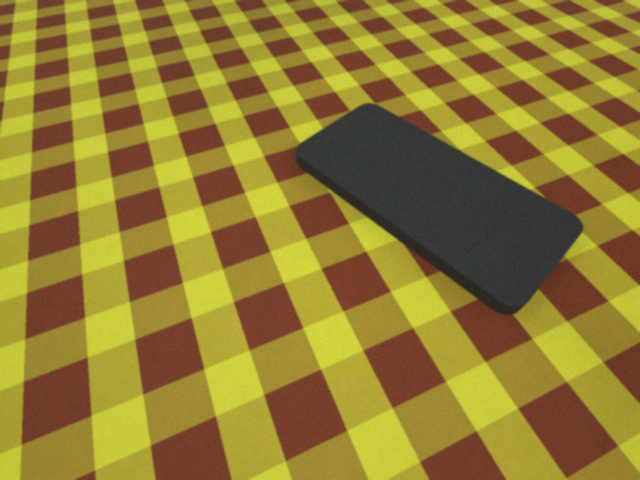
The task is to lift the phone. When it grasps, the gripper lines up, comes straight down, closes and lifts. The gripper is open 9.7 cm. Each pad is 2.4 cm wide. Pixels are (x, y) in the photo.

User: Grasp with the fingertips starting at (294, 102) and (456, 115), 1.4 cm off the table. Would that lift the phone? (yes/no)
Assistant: no
